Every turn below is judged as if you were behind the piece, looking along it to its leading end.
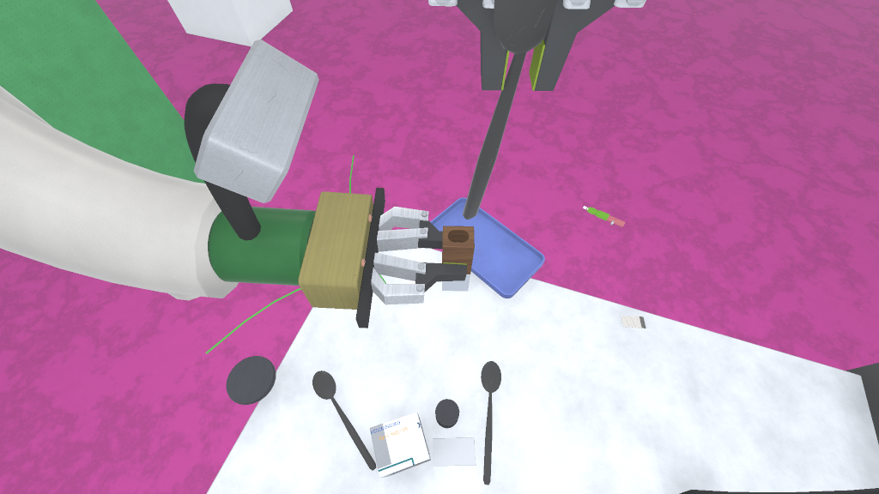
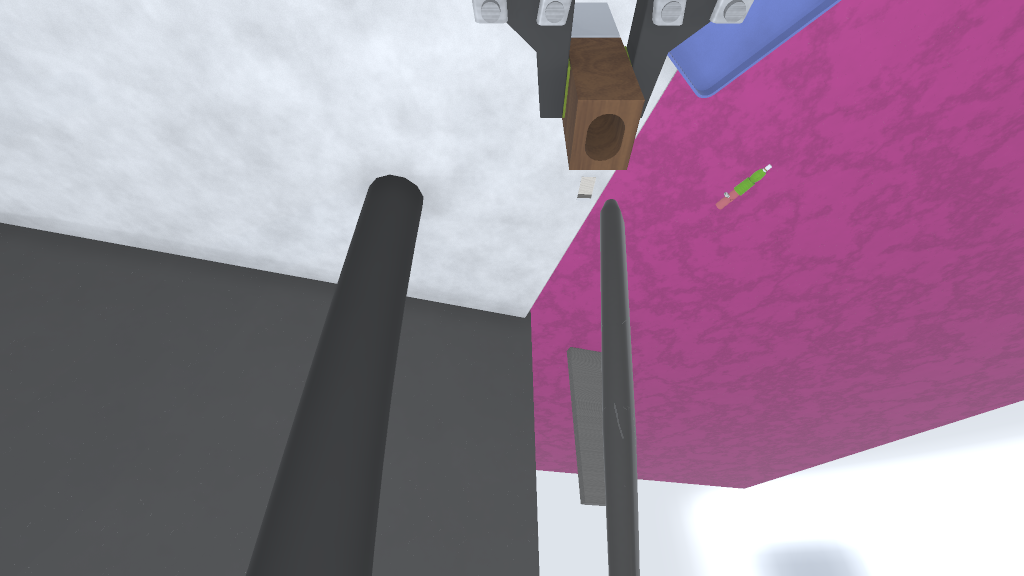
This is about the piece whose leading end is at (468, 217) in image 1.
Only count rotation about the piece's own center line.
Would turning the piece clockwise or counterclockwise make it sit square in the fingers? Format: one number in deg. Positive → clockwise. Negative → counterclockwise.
23

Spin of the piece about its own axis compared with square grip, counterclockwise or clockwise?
counterclockwise
